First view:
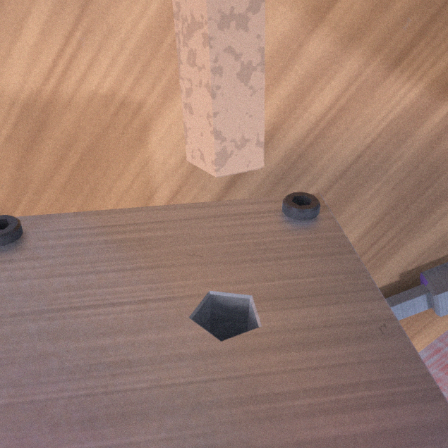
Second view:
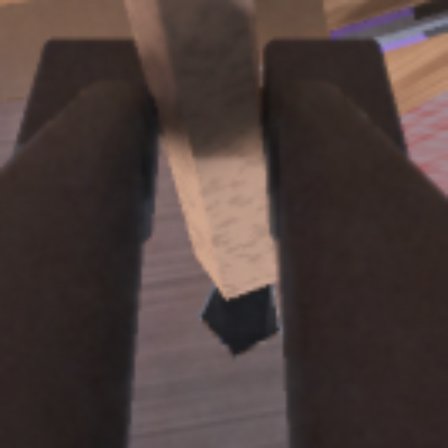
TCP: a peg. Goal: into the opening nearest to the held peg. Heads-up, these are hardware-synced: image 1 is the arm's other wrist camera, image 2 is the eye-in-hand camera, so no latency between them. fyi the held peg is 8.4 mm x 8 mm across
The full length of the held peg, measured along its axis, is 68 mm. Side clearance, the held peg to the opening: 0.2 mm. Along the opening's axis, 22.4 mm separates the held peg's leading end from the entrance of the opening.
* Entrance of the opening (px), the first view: (226, 313)
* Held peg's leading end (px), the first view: (228, 160)
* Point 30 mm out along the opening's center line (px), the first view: (234, 91)
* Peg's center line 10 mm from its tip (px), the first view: (224, 63)
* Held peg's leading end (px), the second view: (240, 254)
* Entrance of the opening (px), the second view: (242, 309)
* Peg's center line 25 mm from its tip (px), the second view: (223, 164)
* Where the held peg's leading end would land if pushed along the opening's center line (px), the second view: (238, 304)
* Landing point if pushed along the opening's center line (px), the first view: (223, 310)

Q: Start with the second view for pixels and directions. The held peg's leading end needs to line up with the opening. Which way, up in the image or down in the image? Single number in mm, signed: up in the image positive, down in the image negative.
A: -1

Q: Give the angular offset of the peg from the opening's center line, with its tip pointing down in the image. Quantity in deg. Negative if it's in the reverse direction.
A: 2

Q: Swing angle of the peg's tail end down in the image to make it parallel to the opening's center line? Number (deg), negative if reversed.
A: 2

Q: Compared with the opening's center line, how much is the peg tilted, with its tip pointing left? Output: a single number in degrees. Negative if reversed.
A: -4

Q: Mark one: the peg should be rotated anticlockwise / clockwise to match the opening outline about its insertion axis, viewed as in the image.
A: anticlockwise

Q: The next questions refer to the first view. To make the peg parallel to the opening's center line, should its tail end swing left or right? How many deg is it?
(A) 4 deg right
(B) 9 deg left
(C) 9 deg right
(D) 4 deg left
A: A

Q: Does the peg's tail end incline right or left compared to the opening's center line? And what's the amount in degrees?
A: 4 deg left
